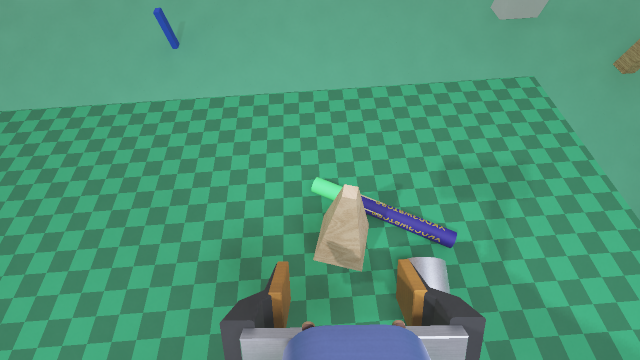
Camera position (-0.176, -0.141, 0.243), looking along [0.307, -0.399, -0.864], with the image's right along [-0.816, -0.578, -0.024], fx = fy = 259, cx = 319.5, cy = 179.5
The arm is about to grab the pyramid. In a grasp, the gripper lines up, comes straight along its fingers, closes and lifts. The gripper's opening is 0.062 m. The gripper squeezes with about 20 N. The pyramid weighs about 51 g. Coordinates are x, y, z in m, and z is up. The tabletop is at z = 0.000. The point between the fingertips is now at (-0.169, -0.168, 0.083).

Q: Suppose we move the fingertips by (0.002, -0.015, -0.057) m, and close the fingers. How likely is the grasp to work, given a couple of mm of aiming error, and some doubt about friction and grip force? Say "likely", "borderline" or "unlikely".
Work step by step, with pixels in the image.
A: Open fingertips: (308, 275) and (386, 273)
Their height above the table: 0.026 m
Way in: clear.
Between the pads: nothing. They close 0.008 m short of it.
Answer: unlikely

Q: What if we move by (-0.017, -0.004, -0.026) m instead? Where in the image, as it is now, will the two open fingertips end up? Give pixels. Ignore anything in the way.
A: (318, 297) and (414, 296)

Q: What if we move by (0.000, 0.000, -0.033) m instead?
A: (295, 288) and (385, 287)
